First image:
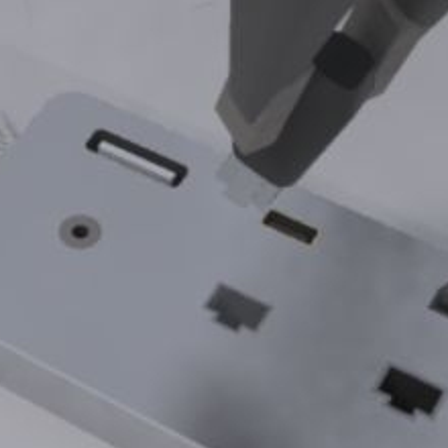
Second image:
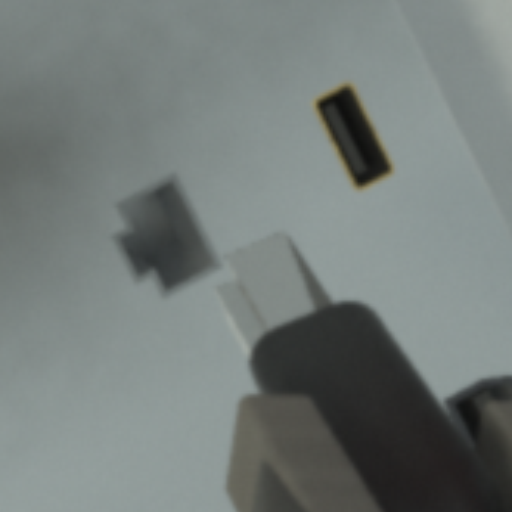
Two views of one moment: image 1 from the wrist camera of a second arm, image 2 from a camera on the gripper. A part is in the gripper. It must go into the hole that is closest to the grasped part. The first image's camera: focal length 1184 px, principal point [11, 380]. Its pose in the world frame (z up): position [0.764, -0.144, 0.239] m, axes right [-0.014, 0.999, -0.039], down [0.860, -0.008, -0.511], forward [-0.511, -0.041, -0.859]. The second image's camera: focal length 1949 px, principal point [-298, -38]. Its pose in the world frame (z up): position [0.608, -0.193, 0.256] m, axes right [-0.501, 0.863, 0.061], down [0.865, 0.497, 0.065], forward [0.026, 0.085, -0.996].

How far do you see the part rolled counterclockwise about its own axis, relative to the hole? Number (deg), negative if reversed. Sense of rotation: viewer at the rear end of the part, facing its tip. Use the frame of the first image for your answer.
-2
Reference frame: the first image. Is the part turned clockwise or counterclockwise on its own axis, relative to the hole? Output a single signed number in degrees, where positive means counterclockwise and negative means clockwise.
-2
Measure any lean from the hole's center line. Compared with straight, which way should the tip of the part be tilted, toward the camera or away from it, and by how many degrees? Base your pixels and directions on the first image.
Toward the camera, 13°
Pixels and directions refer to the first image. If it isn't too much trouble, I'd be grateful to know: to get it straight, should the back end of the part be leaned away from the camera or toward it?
Away
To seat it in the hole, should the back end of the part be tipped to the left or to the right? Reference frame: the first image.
left
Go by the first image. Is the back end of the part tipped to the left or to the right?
right
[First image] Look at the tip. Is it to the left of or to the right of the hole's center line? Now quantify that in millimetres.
3.4 mm left
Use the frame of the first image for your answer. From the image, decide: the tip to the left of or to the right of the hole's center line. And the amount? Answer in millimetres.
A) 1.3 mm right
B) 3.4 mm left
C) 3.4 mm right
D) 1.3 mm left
B
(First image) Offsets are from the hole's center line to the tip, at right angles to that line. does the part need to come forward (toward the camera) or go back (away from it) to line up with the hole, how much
forward, 1.2 mm
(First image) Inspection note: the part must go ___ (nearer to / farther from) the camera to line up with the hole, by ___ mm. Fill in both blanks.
Nearer to, 1.2 mm
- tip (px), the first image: [247, 182]
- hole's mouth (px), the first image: [237, 307]
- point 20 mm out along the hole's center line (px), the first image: [249, 253]
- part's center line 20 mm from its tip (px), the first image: [283, 135]
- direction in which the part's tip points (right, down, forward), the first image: [-0.13, 0.25, 0.96]
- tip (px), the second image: [270, 285]
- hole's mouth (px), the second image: [169, 235]
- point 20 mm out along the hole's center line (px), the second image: [221, 271]
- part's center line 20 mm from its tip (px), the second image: [341, 398]
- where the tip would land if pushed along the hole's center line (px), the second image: [157, 210]
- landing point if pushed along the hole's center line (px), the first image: [223, 300]
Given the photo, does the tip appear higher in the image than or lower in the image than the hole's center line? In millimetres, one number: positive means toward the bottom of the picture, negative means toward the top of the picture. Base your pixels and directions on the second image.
-3.2
